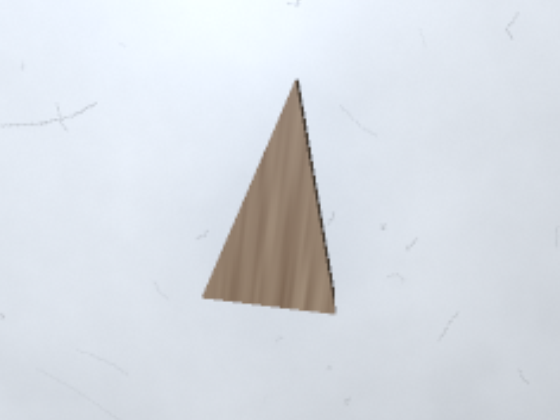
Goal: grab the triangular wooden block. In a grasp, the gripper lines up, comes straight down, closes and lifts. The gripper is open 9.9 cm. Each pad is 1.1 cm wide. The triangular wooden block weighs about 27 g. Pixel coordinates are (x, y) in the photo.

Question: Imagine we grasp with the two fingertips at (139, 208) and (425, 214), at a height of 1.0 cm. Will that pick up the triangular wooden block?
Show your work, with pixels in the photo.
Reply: Way in: clear.
The fingers overlap it by 1.8 cm from their tips.
Width at the pads: 3.0 cm
Once gripped, the pads press on it about 15° from head-on.
Weight: about 27 g
Center of mass: (279, 224), 0.4 cm horizontally from the middle of where it's gripped
The pads can hold that.
Answer: Yes.
